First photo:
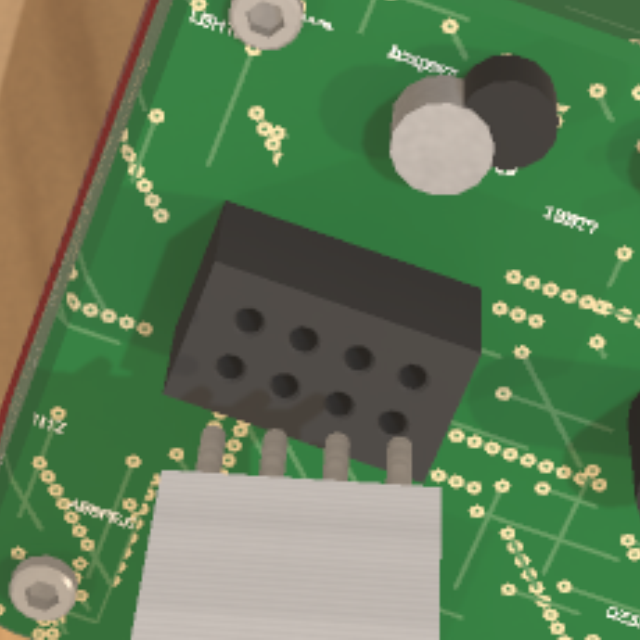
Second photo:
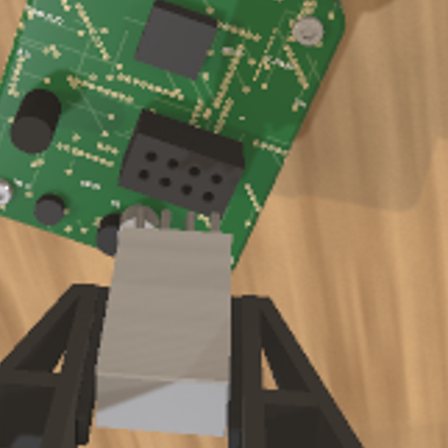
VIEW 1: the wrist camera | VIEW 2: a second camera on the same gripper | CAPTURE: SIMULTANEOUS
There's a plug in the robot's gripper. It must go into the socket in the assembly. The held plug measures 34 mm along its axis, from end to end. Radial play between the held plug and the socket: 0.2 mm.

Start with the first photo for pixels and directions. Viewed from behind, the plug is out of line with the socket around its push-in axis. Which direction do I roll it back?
Clockwise

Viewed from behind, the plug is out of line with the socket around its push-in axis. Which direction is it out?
Counterclockwise

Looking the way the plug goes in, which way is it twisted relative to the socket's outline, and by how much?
Counterclockwise, 18°

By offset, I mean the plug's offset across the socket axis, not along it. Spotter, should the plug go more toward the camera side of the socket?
No

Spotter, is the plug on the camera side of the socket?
Yes
